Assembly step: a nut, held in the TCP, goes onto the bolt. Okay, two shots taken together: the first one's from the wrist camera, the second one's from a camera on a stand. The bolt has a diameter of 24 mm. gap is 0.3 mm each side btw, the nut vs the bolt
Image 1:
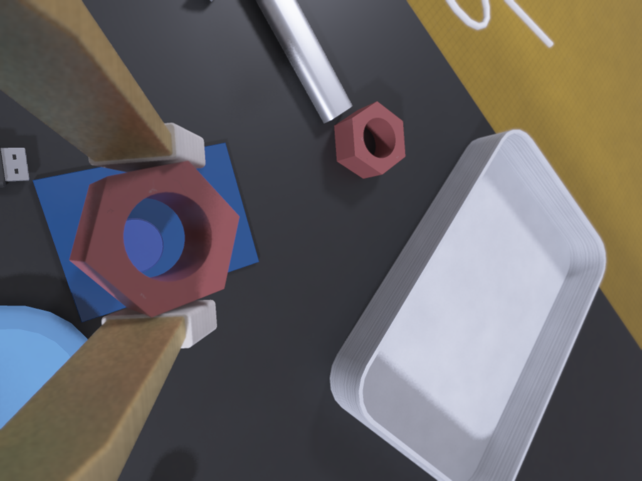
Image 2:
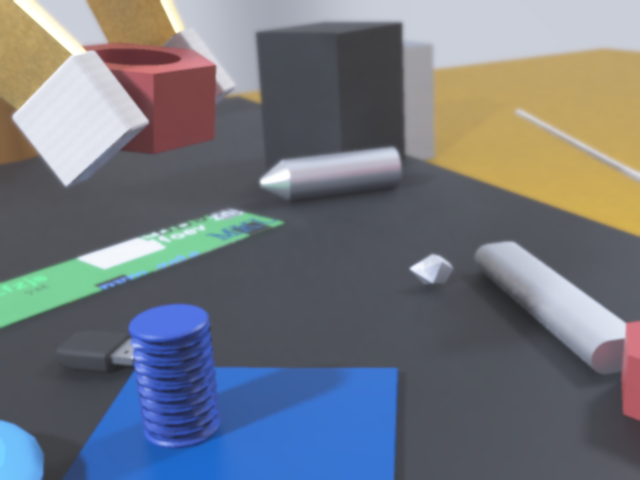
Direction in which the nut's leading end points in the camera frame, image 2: [-0.08, 0.92, 0.38]
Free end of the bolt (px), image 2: [168, 319]
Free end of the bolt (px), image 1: [135, 245]
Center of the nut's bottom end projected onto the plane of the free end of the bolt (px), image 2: [158, 314]
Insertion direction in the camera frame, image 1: [-0.50, 0.01, 0.86]
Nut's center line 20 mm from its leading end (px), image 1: [169, 236]
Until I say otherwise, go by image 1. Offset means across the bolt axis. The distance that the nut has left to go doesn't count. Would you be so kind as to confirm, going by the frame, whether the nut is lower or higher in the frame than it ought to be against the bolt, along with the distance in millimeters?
Higher, 2 mm
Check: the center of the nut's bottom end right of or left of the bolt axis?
Left
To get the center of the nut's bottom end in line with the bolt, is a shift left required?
No
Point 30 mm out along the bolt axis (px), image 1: [148, 245]
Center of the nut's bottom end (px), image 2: [134, 131]
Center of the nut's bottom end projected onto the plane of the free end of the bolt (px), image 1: [122, 240]
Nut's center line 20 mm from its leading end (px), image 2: [134, 58]
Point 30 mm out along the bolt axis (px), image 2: [156, 221]
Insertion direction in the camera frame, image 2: [0.06, 0.94, 0.32]
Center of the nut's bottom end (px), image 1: [146, 237]
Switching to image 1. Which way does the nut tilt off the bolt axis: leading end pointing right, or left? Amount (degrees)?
Left, 8°
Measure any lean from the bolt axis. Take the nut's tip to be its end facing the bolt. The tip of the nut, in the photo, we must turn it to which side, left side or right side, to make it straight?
right
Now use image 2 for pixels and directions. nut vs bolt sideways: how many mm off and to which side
3 mm, left
